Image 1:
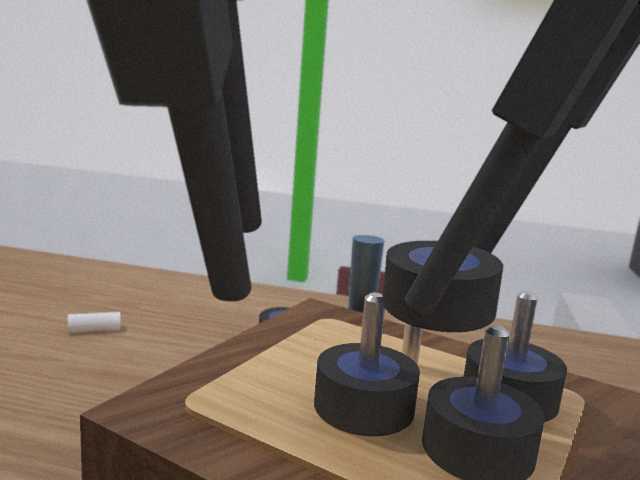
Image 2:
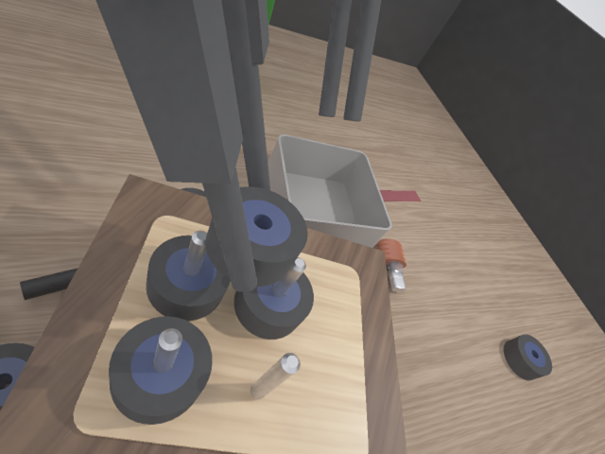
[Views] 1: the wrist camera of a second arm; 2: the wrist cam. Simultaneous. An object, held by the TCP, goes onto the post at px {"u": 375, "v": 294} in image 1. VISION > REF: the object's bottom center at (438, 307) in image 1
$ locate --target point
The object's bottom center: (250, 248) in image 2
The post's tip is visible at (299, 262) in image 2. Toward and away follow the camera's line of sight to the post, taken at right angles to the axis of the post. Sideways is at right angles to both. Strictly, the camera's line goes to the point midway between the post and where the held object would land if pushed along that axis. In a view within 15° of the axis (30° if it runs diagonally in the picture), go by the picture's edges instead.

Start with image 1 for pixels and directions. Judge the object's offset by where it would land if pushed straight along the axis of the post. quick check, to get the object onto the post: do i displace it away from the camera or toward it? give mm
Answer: away from the camera, 10 mm
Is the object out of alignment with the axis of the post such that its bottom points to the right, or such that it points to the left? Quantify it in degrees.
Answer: right, 1 degree
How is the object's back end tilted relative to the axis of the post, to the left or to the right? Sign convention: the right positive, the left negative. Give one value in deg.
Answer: -1
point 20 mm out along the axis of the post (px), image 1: (380, 251)
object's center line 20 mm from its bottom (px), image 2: (262, 224)
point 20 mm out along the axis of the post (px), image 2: (314, 242)
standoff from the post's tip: 1 mm
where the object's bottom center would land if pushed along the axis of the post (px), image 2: (249, 249)
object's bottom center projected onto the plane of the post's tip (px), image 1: (437, 311)
